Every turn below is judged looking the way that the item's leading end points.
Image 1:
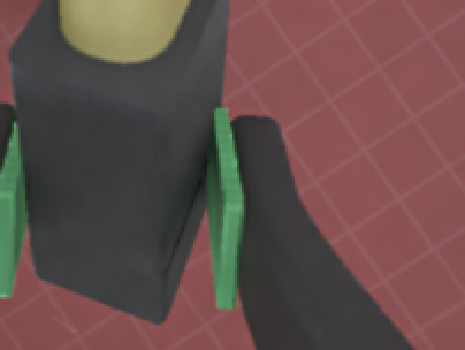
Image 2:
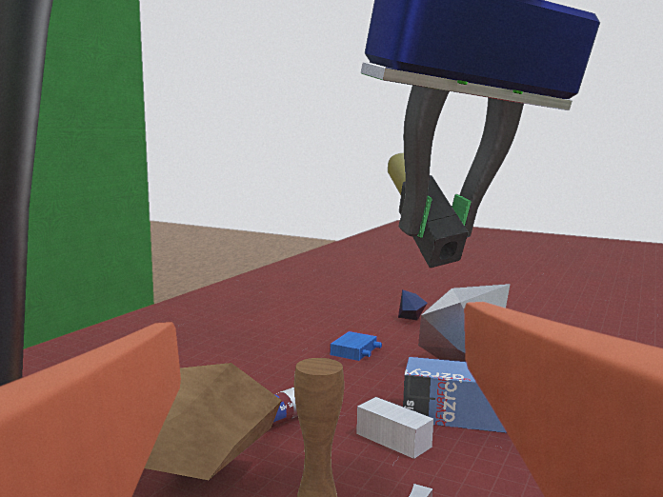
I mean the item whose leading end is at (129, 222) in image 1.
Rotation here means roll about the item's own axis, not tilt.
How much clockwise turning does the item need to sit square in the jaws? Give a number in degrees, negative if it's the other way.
-19
